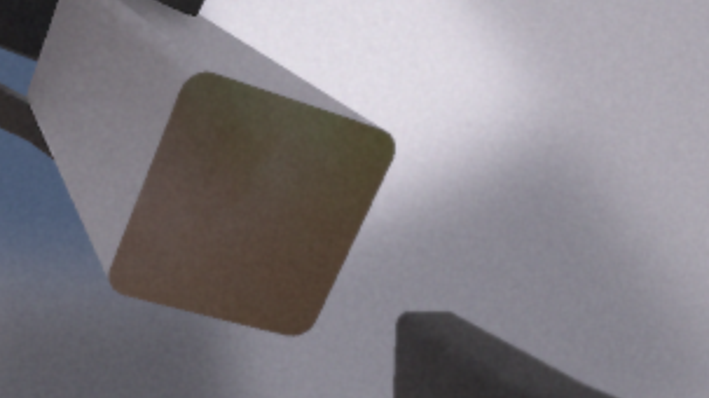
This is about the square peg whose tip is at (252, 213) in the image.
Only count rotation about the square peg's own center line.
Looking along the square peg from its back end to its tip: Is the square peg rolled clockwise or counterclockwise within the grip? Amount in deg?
5° clockwise
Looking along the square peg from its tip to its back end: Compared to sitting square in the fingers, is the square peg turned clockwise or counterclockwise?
counterclockwise
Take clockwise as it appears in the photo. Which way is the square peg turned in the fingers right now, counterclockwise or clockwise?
counterclockwise
